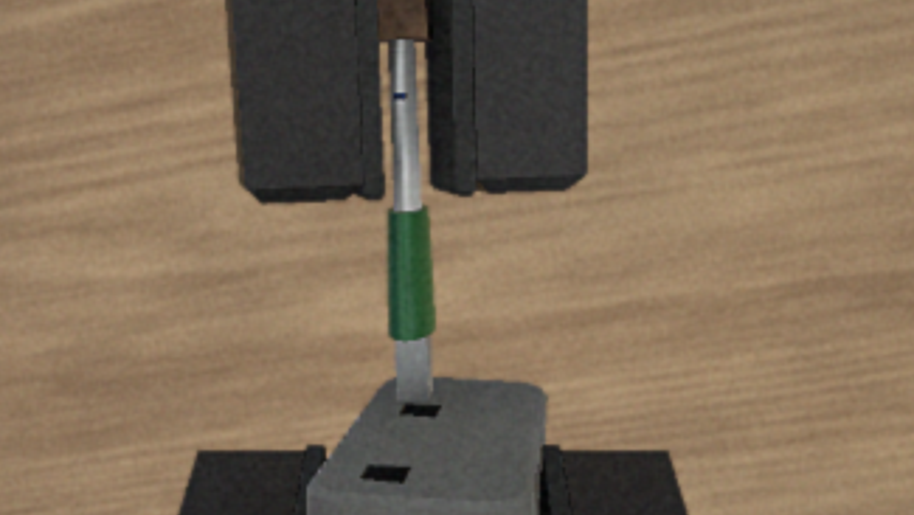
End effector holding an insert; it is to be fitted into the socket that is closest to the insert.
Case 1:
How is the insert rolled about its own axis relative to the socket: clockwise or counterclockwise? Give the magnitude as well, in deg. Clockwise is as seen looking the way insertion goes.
Can't tell exactly from this view: probably between 20 degrees clockwise and 7 degrees counterclockwise. A closer look or another angle would help.
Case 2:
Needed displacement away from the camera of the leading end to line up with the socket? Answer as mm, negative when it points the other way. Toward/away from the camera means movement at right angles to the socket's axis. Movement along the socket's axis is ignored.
-0.9
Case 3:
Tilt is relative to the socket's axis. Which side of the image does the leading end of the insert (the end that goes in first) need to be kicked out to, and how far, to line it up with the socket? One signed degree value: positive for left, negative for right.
4°
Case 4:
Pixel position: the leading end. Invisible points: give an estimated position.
(415, 397)
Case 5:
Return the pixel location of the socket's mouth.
(420, 410)
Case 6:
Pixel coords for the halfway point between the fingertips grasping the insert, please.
(408, 194)
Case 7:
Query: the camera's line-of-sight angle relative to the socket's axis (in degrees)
76 degrees
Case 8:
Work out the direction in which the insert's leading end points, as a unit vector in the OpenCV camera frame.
[0.03, 0.96, 0.29]
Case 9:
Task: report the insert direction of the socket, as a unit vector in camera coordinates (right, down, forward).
[-0.03, 0.95, 0.30]
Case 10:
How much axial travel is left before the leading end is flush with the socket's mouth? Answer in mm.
1.0 mm
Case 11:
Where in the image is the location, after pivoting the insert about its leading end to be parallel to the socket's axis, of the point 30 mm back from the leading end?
(424, 57)
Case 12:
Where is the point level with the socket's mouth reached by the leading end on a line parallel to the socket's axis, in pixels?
(414, 407)
